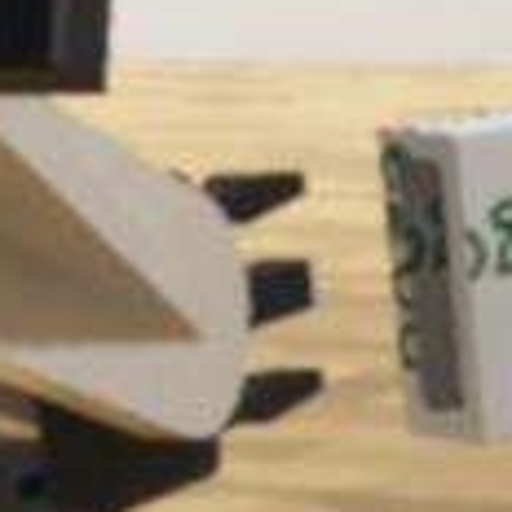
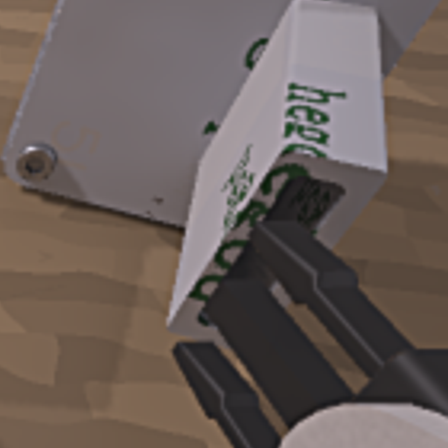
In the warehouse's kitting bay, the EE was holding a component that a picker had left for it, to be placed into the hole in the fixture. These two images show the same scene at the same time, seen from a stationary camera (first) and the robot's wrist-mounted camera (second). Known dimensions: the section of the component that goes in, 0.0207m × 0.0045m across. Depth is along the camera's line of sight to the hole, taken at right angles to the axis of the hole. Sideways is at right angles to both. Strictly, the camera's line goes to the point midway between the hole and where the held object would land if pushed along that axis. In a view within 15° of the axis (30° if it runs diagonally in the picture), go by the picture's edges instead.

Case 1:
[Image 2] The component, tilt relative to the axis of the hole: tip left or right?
left
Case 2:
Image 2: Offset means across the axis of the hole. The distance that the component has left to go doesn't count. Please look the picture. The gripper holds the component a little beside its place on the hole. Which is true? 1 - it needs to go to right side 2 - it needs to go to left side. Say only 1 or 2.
1
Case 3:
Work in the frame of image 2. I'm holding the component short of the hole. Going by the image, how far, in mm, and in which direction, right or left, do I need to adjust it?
3.1 mm, right
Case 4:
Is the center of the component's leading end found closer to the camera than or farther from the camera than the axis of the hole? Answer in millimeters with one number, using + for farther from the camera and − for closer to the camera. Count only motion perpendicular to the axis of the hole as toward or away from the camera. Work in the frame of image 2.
-3.3
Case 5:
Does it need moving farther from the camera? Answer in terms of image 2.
Yes.
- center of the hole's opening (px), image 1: (431, 287)
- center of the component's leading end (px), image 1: (290, 282)
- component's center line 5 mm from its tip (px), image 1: (265, 290)
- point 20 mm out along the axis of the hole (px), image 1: (241, 323)
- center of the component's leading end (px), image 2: (228, 291)
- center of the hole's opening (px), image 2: (264, 260)
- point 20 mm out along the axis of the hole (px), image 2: (254, 358)
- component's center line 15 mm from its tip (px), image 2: (297, 380)
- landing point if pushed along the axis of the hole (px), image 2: (236, 239)
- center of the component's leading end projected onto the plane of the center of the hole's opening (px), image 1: (398, 262)
